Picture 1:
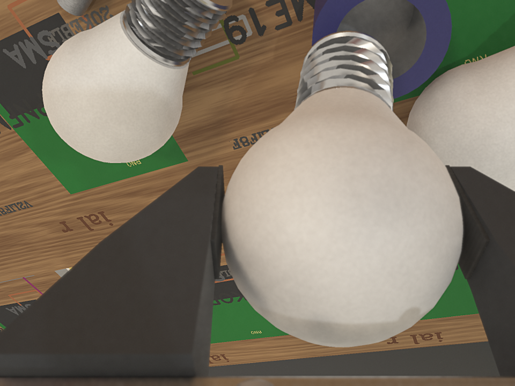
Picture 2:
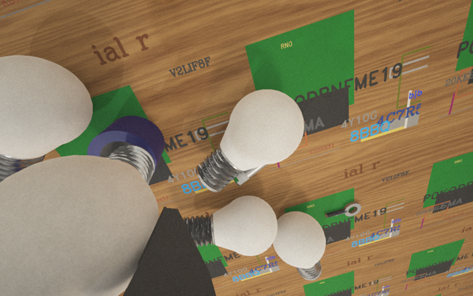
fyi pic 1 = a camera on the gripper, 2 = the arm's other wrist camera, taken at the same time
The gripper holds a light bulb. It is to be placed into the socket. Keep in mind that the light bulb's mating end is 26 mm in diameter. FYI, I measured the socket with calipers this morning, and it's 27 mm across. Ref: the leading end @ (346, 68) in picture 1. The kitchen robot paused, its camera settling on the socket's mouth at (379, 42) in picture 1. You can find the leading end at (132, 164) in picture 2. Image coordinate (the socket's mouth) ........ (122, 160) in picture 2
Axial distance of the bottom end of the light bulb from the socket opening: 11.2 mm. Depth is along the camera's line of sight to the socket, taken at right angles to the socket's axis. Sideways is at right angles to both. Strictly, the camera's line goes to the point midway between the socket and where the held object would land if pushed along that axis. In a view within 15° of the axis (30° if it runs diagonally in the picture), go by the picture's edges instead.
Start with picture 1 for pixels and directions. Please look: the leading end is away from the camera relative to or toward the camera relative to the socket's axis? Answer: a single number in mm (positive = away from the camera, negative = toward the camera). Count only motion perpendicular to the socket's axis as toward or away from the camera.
1.0

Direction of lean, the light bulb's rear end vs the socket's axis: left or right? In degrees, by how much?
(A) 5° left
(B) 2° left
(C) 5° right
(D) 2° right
A

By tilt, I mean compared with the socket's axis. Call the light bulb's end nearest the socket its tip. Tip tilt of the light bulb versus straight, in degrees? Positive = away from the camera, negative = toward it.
-9°

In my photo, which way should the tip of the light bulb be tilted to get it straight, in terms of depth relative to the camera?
Away from the camera
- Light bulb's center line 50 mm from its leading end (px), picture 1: (337, 202)
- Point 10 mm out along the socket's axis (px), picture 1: (382, 55)
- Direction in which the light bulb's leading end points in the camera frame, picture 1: [0.16, -0.77, 0.61]
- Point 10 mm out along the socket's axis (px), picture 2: (116, 168)
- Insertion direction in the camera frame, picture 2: [-0.12, -0.47, 0.88]
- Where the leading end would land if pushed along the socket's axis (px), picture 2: (138, 155)
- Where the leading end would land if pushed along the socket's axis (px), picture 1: (344, 52)
